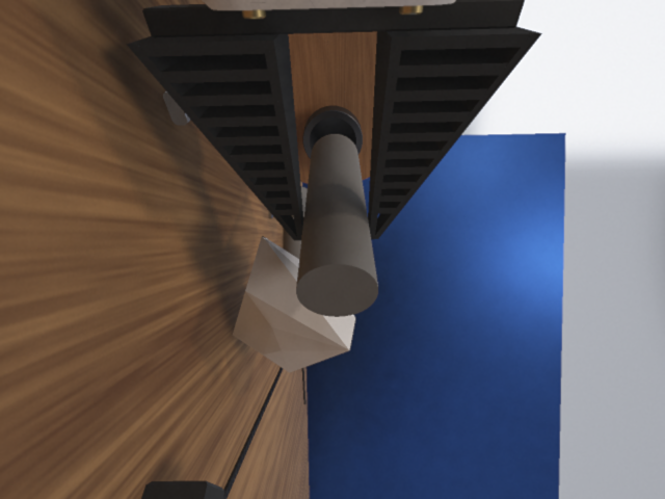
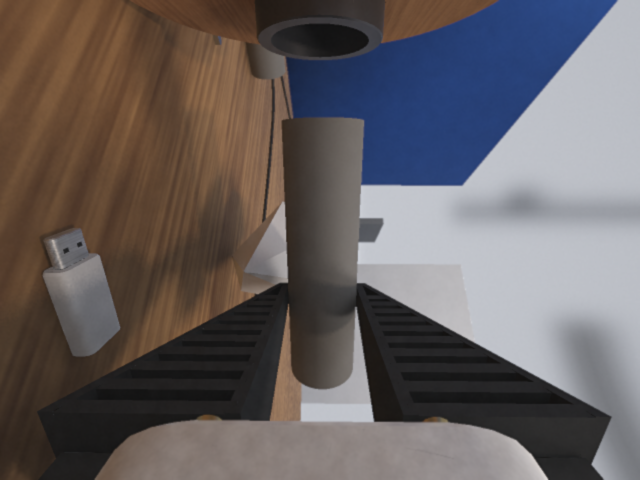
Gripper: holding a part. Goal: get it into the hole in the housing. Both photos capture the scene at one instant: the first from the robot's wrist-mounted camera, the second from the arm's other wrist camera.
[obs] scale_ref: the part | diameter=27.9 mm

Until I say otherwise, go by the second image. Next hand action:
It's lined up and straight, so guide it straight in.
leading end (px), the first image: [334, 157]
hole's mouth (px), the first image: [332, 142]
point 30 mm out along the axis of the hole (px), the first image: [332, 163]
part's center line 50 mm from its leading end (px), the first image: [335, 205]
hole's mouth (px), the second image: [319, 43]
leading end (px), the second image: [322, 121]
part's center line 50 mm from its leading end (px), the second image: [322, 257]
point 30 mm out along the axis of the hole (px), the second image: [319, 143]
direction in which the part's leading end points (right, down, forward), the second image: [0.00, -0.95, -0.32]
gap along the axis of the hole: 0.0229 m
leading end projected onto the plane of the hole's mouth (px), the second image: [322, 42]
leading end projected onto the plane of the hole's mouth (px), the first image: [334, 141]
